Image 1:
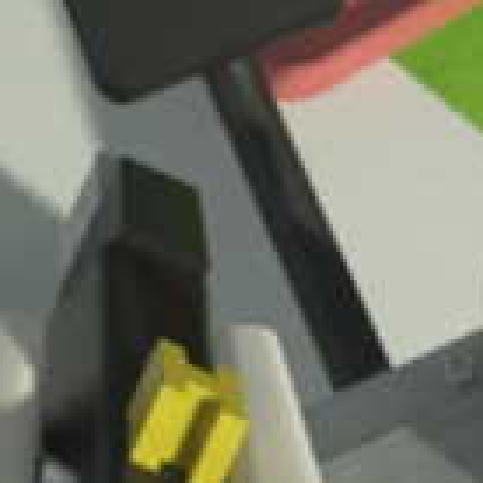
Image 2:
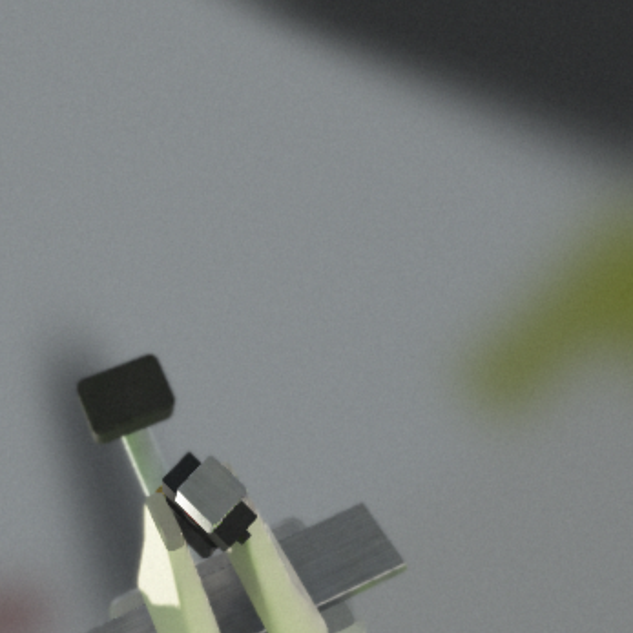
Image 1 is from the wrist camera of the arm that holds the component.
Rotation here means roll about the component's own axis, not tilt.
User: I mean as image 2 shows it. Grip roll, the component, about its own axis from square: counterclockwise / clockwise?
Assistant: counterclockwise
